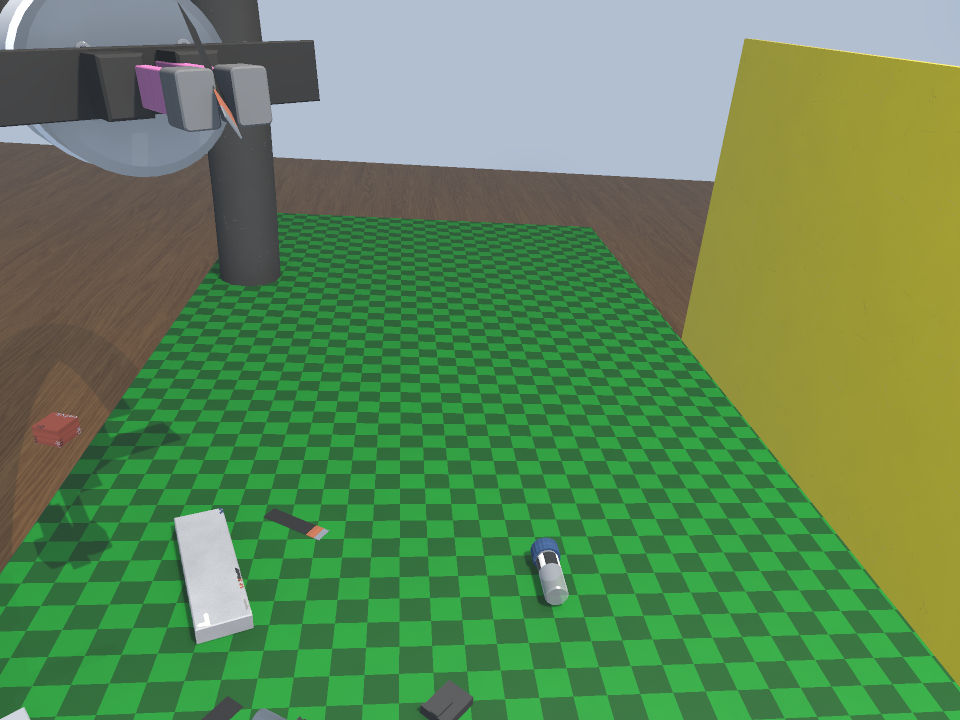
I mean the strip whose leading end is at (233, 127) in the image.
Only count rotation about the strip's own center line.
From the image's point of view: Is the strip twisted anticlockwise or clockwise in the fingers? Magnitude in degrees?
31.8° anticlockwise
